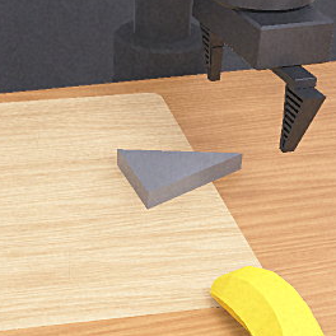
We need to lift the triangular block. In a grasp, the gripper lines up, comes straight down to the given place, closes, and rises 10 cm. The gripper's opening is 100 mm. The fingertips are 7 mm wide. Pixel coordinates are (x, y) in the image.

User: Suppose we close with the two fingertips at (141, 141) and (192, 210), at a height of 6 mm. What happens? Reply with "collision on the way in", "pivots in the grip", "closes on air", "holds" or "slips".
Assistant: holds
